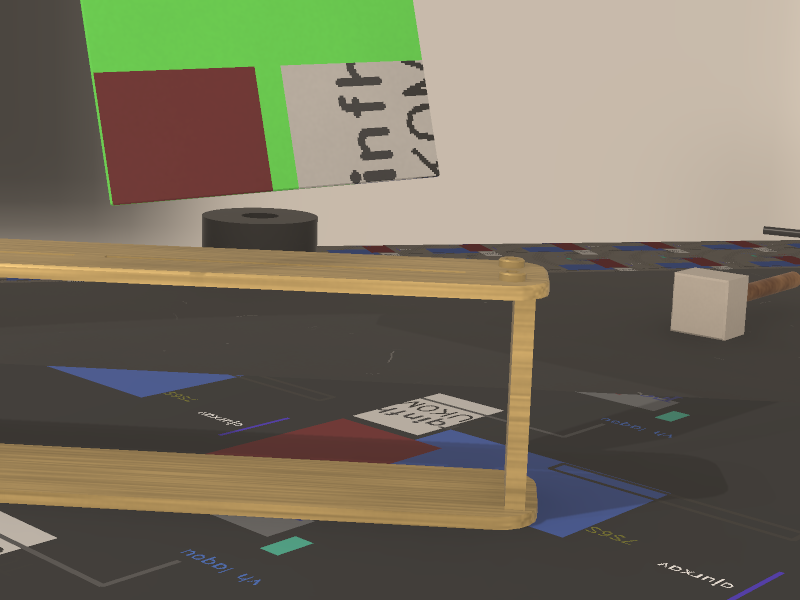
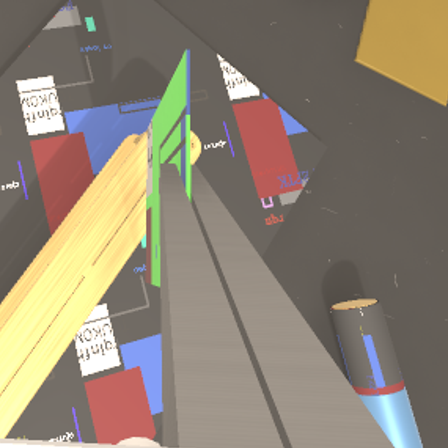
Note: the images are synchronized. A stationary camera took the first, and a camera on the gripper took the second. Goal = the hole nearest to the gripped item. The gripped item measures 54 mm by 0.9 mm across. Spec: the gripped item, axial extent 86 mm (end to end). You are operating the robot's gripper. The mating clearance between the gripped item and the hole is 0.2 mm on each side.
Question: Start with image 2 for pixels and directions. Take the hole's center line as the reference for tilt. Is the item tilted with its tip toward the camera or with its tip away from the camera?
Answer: It's tilted 16° with its tip away from the camera.
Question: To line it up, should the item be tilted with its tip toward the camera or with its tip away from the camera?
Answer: Tilt it 16° with its tip toward the camera.
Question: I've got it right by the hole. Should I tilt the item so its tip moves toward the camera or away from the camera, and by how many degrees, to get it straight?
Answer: Tip toward the camera, 16°
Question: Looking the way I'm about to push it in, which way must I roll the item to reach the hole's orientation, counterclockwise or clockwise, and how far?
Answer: Clockwise, 36°.
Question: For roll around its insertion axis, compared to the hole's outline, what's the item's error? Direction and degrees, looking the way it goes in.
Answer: Counterclockwise 36°
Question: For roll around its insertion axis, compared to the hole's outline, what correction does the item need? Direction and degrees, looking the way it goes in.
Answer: Clockwise 36°
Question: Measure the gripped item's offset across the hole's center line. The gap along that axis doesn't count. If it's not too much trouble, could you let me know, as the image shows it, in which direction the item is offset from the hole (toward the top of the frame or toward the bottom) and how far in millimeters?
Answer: Toward the bottom of the frame, 1 mm
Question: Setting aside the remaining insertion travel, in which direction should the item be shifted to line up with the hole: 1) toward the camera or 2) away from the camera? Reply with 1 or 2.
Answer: 1
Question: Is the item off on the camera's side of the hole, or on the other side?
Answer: the other side
